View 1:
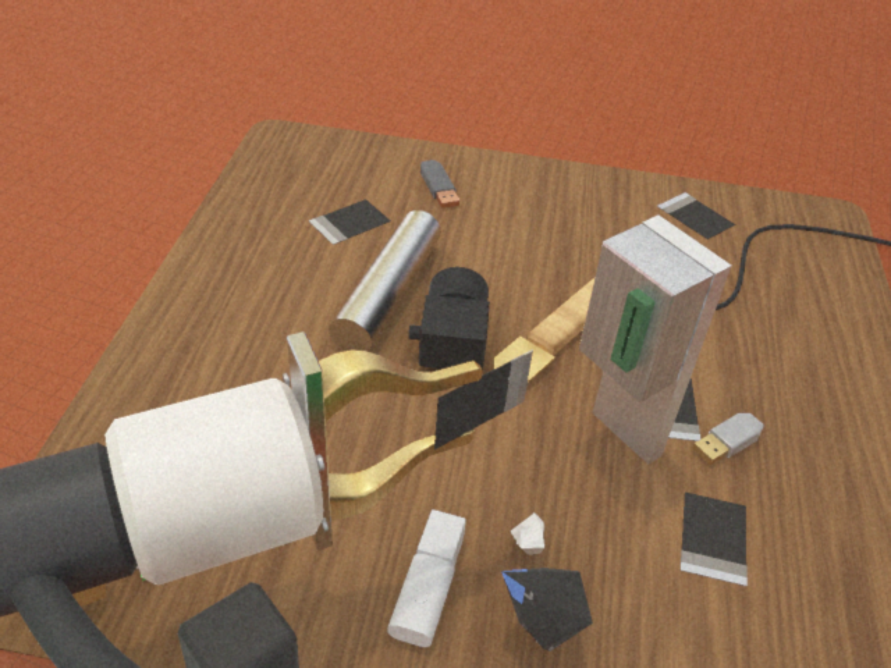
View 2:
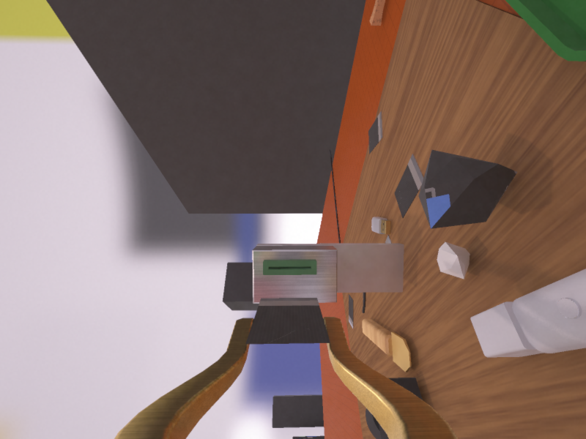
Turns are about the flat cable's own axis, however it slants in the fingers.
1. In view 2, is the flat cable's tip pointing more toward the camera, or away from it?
away
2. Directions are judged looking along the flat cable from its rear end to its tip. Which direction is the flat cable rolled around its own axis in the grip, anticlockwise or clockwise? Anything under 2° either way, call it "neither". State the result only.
neither
